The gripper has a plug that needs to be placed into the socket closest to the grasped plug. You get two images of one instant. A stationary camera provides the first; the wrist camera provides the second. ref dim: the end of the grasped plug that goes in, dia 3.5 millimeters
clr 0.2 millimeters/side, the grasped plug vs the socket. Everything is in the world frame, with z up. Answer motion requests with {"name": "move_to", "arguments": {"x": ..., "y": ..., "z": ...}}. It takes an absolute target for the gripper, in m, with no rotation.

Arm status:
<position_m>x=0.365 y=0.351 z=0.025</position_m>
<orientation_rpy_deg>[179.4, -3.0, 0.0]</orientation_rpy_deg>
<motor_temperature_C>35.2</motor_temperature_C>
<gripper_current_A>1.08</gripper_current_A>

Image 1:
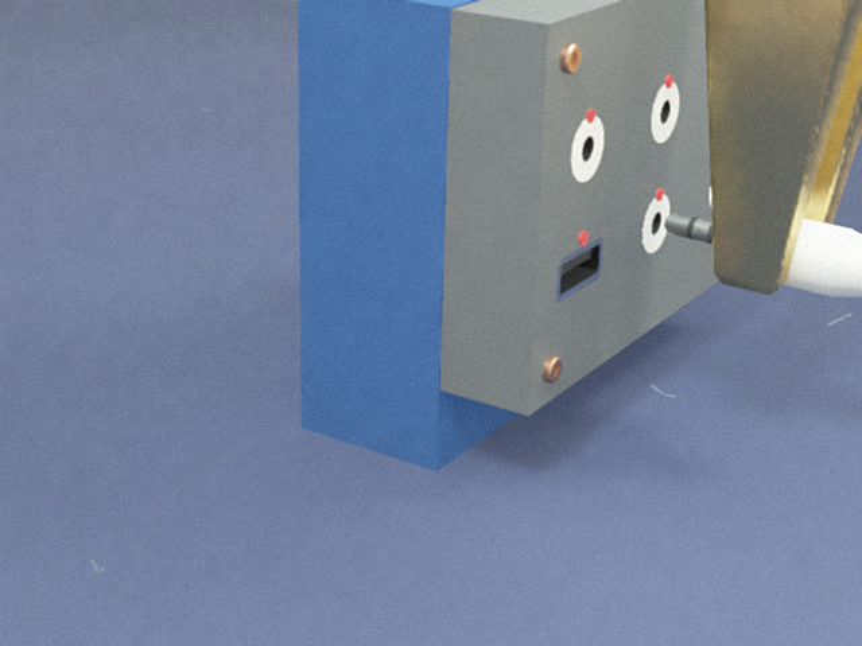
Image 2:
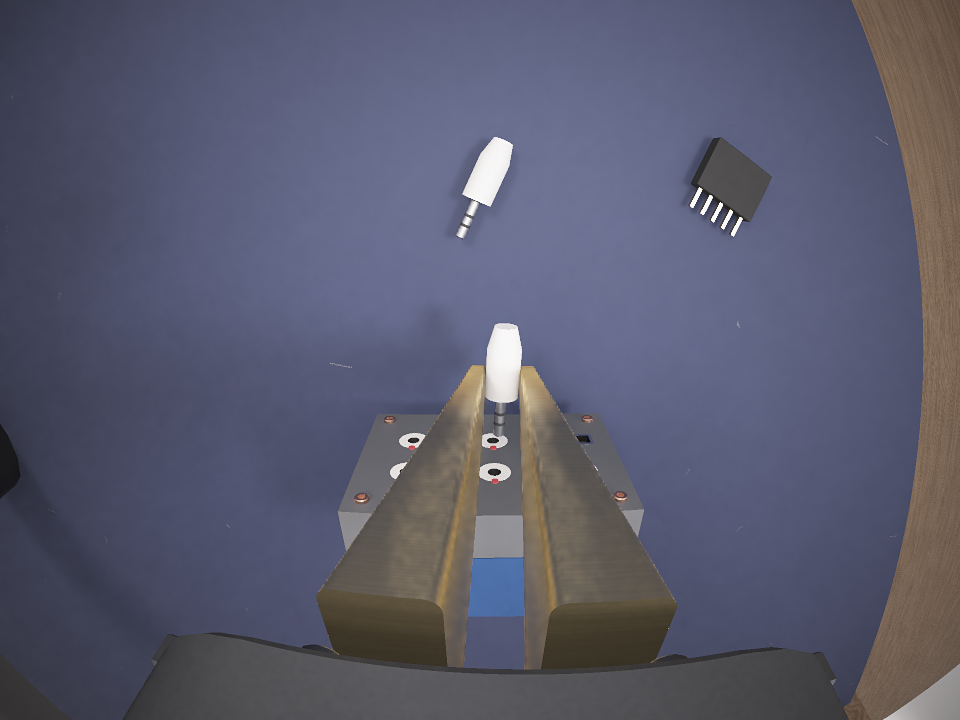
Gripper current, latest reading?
1.08 A

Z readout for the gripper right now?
0.025
